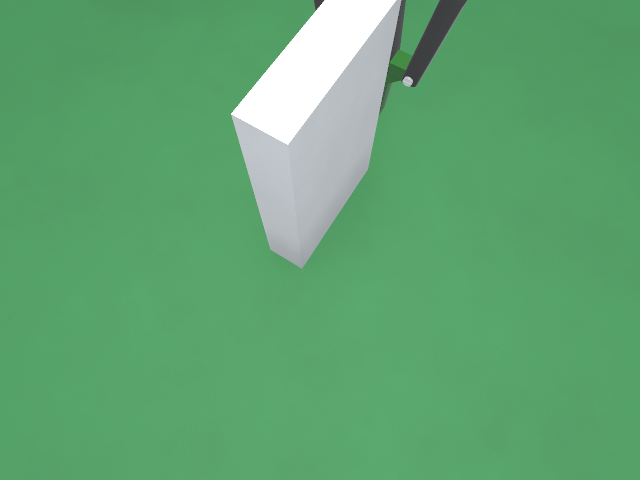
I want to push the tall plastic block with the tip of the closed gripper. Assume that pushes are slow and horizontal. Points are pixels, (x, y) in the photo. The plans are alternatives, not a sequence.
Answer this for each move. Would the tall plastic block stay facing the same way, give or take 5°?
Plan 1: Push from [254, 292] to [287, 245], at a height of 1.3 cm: Yes.
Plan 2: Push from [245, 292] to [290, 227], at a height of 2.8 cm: Yes.
